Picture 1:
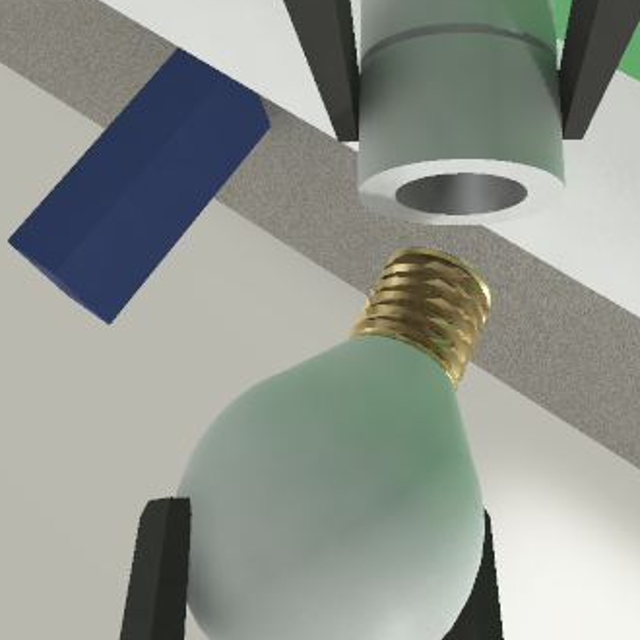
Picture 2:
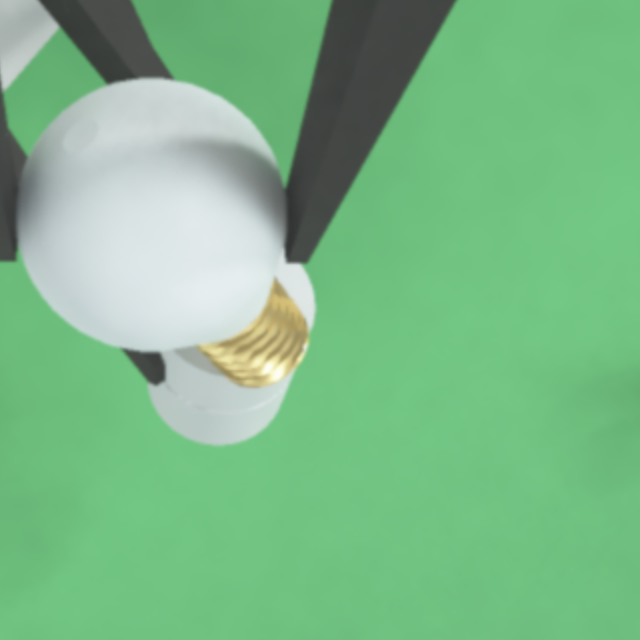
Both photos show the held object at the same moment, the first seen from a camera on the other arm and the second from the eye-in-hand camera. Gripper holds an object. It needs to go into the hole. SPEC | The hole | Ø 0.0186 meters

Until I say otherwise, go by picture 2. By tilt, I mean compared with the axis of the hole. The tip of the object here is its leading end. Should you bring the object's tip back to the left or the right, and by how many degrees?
The left, 31°

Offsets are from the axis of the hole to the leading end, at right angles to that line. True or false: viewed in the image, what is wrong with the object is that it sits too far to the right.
True

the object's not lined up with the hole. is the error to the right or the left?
to the right

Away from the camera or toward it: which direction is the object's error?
Toward the camera.
